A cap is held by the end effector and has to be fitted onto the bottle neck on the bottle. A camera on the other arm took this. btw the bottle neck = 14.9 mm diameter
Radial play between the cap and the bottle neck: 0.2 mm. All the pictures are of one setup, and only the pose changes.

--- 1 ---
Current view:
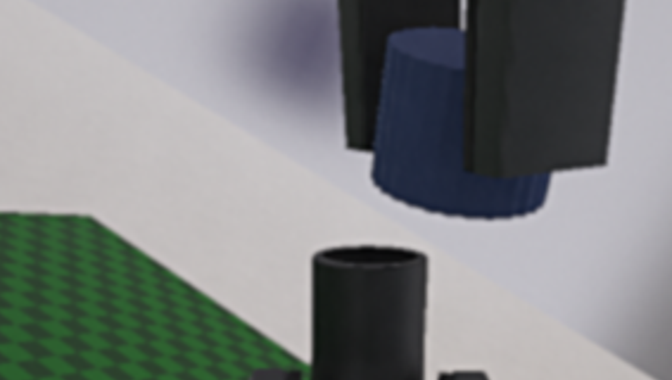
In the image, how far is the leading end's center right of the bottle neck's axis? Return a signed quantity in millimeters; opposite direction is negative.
+10.0
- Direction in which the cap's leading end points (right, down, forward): [-0.09, 0.82, 0.57]

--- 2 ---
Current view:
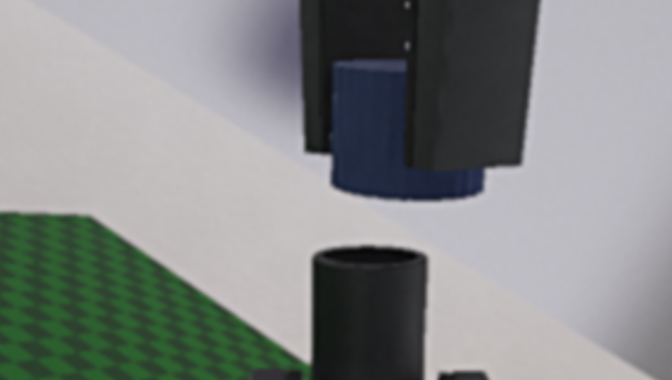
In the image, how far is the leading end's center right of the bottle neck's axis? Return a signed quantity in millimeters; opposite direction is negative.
+4.4
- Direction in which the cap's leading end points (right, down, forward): [-0.02, 0.90, 0.43]

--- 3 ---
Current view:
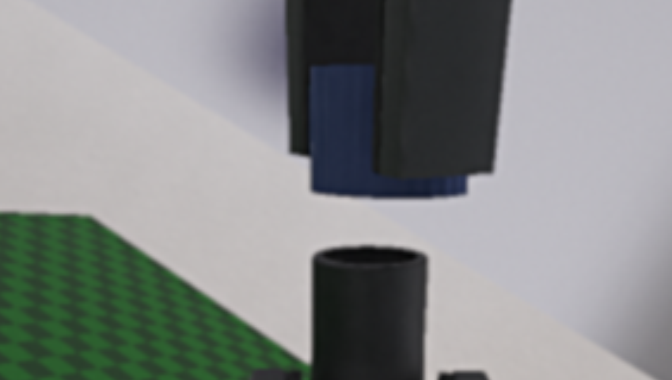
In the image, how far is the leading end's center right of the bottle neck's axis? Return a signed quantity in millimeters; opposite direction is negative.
+2.0
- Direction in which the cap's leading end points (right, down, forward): [-0.01, 0.94, 0.33]

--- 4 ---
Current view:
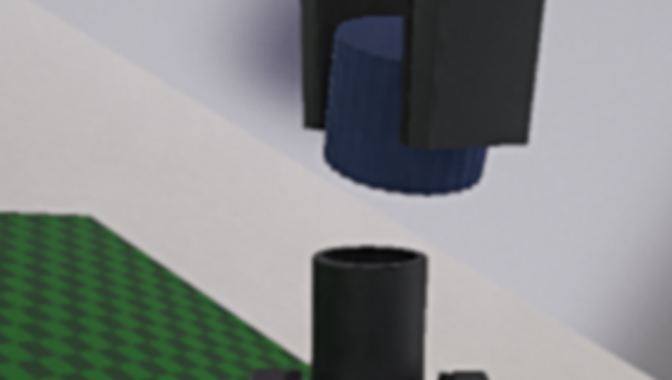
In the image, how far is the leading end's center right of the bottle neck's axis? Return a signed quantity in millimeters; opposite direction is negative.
+3.7
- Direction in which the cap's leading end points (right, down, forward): [-0.09, 0.79, 0.61]

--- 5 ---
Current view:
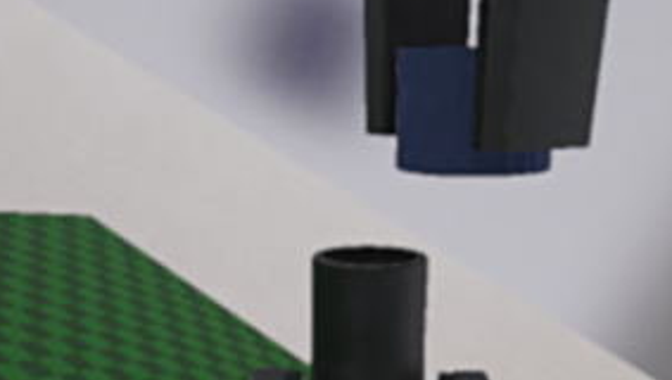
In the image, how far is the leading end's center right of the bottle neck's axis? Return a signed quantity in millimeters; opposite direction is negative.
+12.5
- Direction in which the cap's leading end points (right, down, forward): [0.01, 0.93, 0.38]

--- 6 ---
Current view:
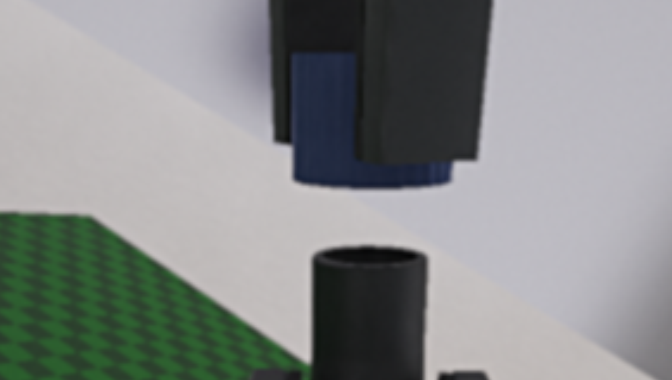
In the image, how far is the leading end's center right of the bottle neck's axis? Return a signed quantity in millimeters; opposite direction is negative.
0.0
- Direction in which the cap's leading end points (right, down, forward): [0.00, 0.93, 0.37]
